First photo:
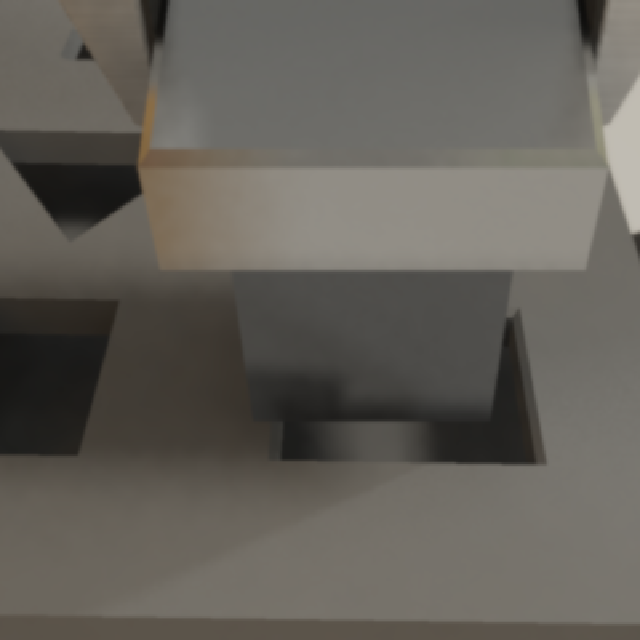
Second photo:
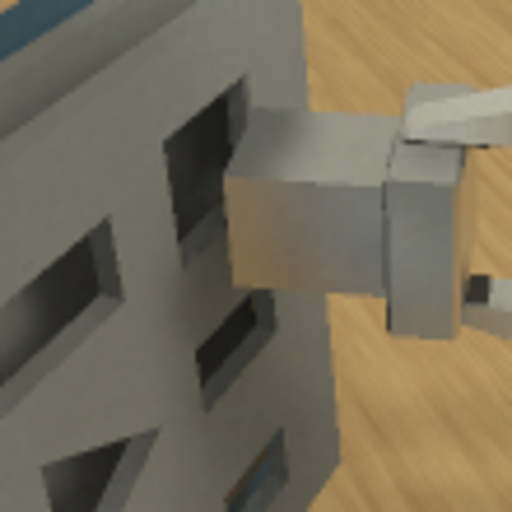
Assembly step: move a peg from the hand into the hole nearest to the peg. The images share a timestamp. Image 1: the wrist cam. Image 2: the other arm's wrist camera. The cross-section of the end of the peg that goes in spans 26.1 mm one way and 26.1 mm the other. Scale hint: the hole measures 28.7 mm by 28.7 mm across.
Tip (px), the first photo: (371, 326)
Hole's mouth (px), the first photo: (404, 377)
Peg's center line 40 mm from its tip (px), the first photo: (372, 54)
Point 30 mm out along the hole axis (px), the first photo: (417, 148)
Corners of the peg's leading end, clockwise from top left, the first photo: (263, 240), (478, 240), (489, 421), (253, 421)
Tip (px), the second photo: (245, 195)
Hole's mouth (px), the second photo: (215, 169)
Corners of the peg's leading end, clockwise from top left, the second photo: (255, 107), (264, 211), (233, 286), (223, 176)
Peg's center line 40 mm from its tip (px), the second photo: (440, 208)
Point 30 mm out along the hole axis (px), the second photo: (345, 201)
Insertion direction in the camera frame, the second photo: [-0.90, -0.18, 0.39]
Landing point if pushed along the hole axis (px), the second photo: (216, 188)
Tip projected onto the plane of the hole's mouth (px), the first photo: (369, 373)
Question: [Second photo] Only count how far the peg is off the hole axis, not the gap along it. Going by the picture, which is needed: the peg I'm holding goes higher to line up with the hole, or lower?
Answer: higher
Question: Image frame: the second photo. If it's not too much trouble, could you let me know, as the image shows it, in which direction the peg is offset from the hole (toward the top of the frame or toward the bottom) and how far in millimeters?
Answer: Toward the bottom of the frame, 3.6 mm
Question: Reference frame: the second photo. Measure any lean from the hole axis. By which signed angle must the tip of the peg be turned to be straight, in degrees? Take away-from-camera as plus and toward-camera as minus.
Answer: +15°
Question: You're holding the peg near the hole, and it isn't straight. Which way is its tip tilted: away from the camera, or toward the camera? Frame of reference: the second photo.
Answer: toward
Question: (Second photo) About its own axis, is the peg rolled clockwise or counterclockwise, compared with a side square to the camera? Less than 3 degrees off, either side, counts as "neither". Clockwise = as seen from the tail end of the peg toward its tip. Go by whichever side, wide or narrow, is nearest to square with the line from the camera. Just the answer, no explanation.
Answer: Counterclockwise
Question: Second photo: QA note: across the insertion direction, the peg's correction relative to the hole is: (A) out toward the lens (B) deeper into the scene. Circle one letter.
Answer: A
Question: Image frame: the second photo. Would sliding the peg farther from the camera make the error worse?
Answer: Yes
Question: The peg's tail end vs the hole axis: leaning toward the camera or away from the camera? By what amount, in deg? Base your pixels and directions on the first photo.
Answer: Toward, 18 degrees
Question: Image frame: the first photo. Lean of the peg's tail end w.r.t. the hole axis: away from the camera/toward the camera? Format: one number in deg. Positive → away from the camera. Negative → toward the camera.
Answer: -18
